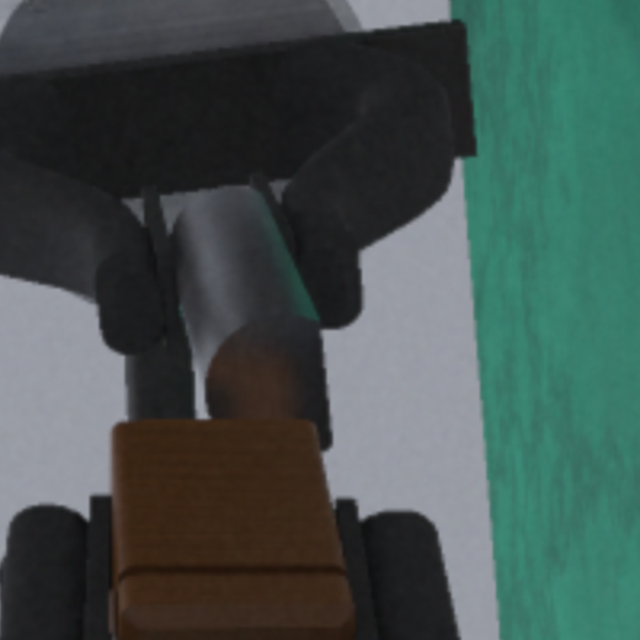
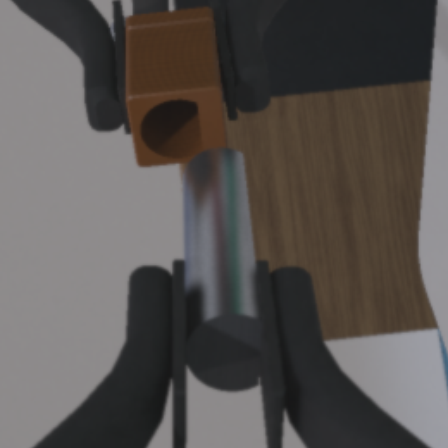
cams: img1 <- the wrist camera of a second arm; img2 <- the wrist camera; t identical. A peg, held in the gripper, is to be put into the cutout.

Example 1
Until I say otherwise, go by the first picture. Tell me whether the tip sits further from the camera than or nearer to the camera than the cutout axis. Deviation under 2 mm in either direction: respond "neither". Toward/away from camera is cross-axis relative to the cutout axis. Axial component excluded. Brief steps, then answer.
Tip at (282, 390), cutout at (211, 504)
Gap along the axis ≈ 8.1 mm
Pushed straight in, it lands at (291, 438)
Its miss has a component of 54.0 px nearer to the camera
Scale that way ≈ 9.72 px/mm
Offset = 54.0 / 9.72 = 5.6 mm
So: nearer

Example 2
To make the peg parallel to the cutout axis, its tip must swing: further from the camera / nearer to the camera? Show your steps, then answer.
Tip at (282, 390)
50 mm back along its center line: (232, 250)
If it were straight, that would be at (238, 157)
The difference has a component of 86.2 px further from the camera
At about 8.07 px/mm, that's 86.2 / 8.07 = 10.7 mm
Its rear end leans asin(10.7 / 50) = 12° that way, so its tip points nearer to the camera
So: further

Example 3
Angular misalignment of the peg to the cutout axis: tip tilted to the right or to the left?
right

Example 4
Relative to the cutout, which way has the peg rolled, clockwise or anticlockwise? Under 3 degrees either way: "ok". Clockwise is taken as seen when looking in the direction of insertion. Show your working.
Across its tip, its midline runs from (221, 397) to (344, 382)
Matched to the cutout, that would run from (221, 390) to (344, 389)
So it's rolled about 7° clockwise
So: clockwise
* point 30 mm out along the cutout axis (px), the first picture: (190, 336)
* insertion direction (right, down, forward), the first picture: [0.02, 0.41, -0.91]
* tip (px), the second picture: (220, 181)
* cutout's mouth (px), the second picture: (178, 129)
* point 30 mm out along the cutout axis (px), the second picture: (185, 243)
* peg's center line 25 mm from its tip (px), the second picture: (225, 255)
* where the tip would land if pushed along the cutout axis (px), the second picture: (217, 152)

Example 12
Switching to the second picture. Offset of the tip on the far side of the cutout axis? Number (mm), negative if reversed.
6.5

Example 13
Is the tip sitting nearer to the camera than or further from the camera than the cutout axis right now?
further

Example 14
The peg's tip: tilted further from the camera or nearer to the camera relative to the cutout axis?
further

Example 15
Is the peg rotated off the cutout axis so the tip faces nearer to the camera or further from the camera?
further
